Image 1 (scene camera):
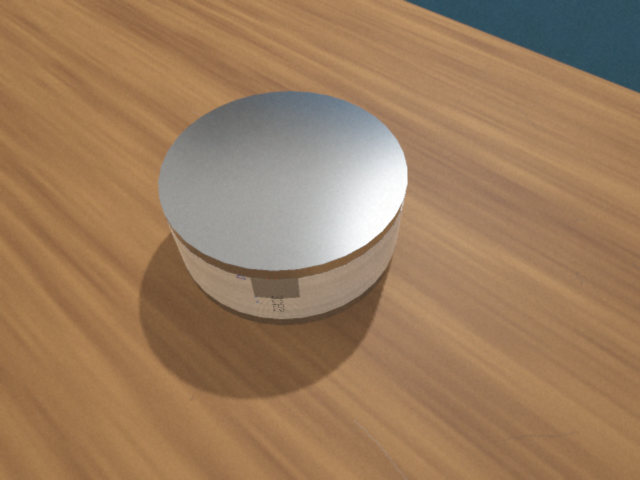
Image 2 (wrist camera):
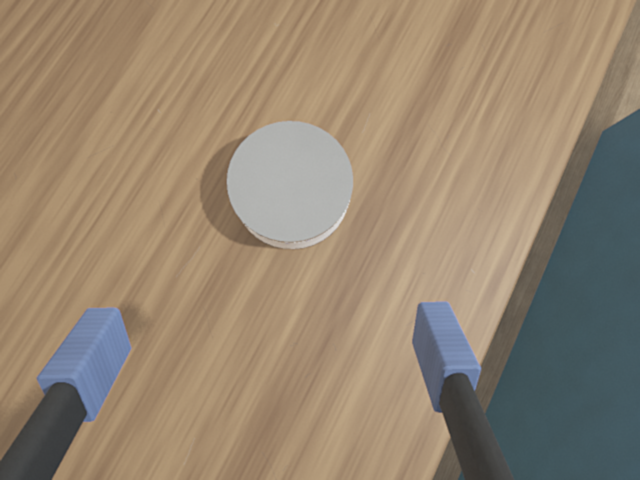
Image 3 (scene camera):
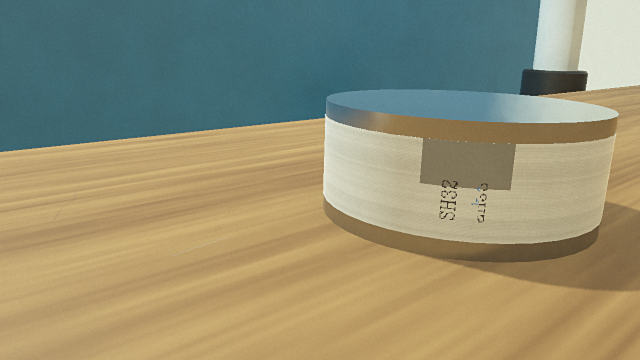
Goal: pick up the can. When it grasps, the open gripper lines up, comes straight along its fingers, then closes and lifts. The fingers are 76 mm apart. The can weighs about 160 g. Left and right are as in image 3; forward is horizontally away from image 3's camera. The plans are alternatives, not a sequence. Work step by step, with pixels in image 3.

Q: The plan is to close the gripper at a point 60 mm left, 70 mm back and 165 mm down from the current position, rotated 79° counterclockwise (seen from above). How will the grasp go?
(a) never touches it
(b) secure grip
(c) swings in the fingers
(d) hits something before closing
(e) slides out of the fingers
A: Open fingertips: (295, 157) and (395, 125)
Their height above the table: 19 mm
Way in: clear.
The fingers overlap it by 16 mm from their tips.
They meet a corner or a slope.
That's too steep for friction to hold.
Answer: e

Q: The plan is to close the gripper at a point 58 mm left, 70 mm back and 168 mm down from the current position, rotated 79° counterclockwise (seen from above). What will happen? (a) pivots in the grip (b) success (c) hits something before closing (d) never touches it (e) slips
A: Open fingertips: (300, 168) and (398, 133)
Their height above the table: 16 mm
Way in: clear.
The fingers overlap it by 18 mm from their tips.
They meet a corner or a slope.
That's too steep for friction to hold.
Answer: e
